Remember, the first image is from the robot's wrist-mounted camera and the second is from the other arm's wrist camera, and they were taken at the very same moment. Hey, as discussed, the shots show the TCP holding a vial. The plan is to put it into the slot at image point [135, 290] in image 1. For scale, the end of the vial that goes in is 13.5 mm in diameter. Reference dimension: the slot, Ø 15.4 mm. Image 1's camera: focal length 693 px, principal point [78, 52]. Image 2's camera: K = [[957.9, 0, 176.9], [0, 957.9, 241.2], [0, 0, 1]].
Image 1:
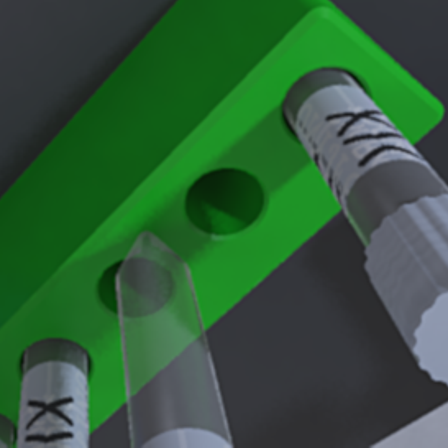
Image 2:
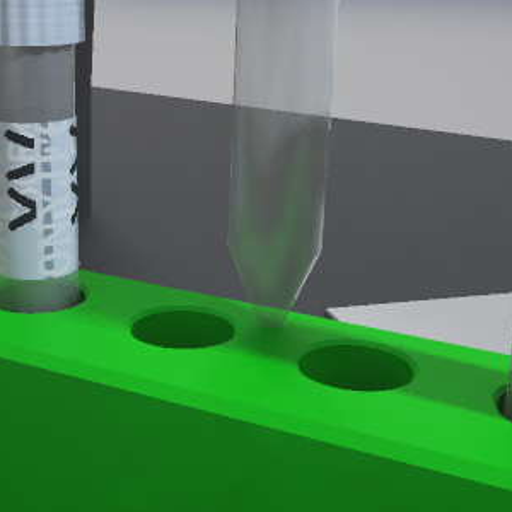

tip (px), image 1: [146, 238]
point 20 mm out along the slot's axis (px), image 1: [144, 369]
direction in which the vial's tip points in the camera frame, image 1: [-0.01, -0.37, 0.93]
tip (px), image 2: [270, 324]
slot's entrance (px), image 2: [182, 325]
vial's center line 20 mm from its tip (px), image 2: [277, 193]
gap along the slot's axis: 0.02 cm
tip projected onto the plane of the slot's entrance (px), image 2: [270, 325]
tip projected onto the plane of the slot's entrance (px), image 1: [146, 238]
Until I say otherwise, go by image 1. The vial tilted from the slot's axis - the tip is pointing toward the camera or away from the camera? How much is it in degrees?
0°
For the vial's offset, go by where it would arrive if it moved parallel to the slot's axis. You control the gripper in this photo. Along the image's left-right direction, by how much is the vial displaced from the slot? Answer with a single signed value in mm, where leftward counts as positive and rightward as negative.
-3.5 mm
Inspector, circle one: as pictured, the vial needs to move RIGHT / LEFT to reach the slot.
Left
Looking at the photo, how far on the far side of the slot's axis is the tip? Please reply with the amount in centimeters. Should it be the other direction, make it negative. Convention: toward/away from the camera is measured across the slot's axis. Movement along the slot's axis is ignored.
-1.25
